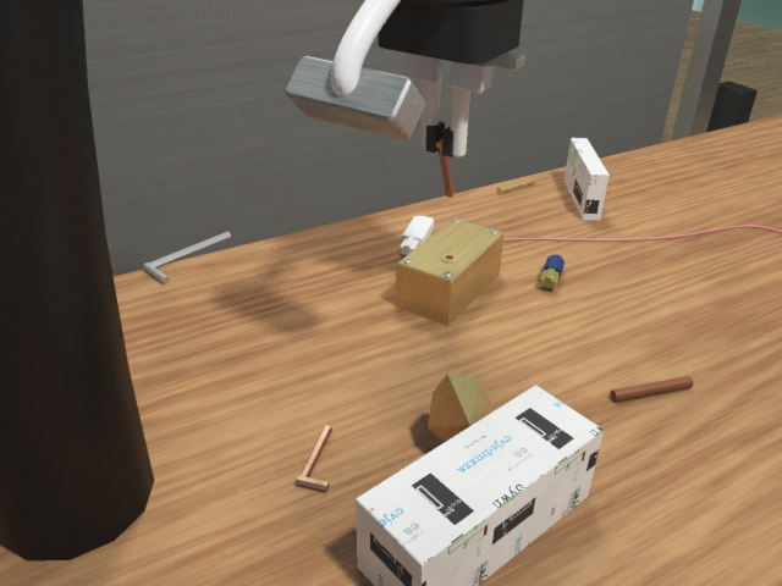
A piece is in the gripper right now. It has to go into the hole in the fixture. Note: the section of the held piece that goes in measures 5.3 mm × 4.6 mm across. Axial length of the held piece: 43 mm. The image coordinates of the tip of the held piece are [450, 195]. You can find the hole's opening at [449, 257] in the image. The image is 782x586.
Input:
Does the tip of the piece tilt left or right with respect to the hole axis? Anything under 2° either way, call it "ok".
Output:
Right
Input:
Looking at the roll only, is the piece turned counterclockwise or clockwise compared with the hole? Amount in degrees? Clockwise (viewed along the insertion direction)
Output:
Can't tell exactly from this view: probably between 45° clockwise and 28° counterclockwise. A closer look or another angle would help.
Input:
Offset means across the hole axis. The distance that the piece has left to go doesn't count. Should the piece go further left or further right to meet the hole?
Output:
right
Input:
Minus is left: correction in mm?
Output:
2.0 mm
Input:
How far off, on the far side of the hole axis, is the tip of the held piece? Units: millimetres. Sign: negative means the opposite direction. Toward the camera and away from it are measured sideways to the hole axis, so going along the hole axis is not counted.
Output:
9.7
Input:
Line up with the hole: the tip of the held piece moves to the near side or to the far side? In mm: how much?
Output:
9.7 mm to the near side
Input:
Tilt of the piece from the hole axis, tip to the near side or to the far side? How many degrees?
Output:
9° to the far side
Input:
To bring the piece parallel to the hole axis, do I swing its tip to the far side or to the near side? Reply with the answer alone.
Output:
Near side
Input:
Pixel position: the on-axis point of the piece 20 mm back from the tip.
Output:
[445, 170]
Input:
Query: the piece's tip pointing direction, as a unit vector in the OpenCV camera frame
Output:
[0.20, 0.74, 0.65]
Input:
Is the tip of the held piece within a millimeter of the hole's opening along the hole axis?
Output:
No
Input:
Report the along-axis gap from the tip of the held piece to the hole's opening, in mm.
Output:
42.4
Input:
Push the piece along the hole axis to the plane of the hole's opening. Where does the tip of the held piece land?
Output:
[446, 250]
